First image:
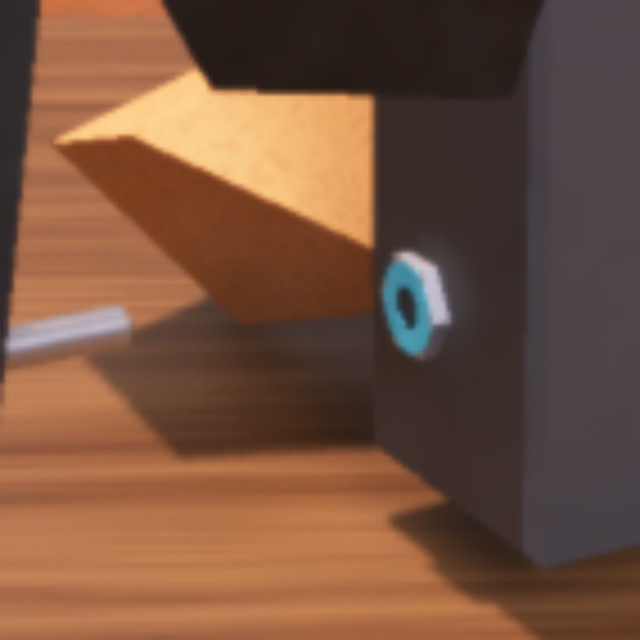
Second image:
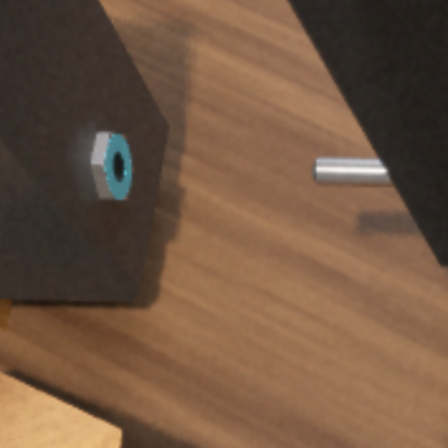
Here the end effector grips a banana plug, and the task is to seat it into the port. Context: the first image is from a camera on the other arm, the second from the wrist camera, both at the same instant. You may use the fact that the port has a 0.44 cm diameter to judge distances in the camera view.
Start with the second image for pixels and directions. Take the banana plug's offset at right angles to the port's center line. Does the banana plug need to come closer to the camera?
No.

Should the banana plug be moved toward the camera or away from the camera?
away from the camera
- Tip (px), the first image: (127, 325)
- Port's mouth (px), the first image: (407, 307)
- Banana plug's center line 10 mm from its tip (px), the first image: (27, 345)
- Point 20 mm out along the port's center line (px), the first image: (221, 343)
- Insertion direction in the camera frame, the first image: [0.86, -0.19, 0.47]
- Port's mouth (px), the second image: (118, 166)
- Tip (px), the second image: (314, 171)
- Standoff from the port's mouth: 28.6 mm
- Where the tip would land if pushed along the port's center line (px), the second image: (108, 167)
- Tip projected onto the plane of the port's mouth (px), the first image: (397, 273)

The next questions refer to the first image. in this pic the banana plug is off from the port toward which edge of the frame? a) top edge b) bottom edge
a

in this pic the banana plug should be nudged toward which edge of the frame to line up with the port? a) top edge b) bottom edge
b
